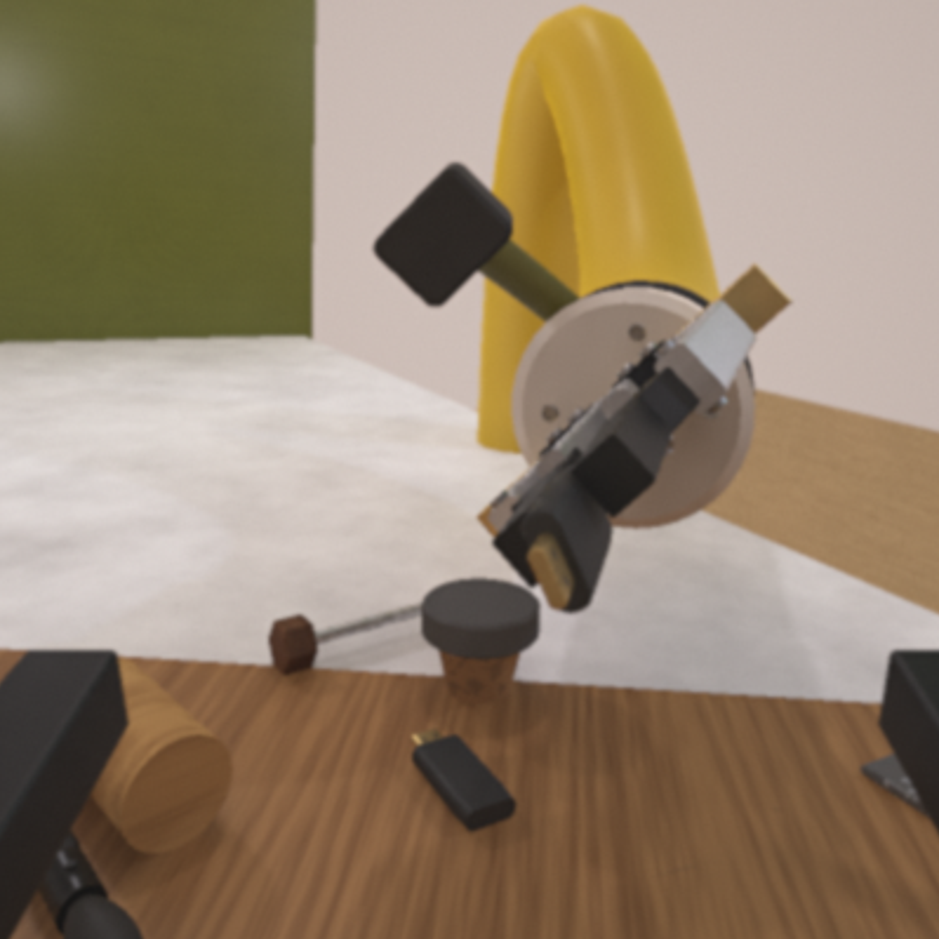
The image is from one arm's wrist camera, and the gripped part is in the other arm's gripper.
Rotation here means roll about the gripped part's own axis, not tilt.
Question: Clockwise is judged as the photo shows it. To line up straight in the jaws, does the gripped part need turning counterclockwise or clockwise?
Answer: Counterclockwise
